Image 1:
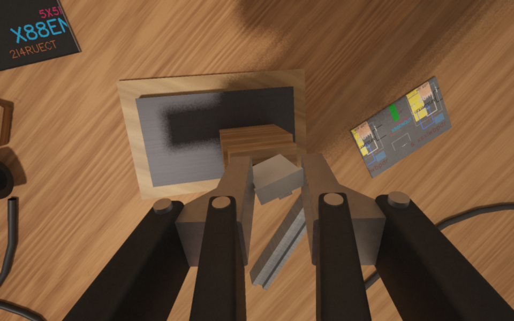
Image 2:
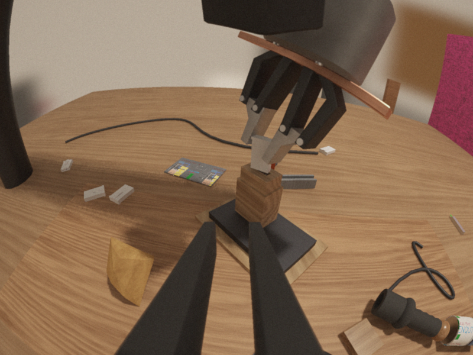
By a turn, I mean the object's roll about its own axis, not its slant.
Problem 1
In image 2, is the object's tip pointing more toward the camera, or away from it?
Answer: Away
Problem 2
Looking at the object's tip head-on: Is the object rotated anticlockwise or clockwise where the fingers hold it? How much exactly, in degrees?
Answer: Clockwise, 20 deg
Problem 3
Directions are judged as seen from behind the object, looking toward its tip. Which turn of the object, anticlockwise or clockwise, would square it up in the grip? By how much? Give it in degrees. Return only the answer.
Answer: Clockwise, 20 deg
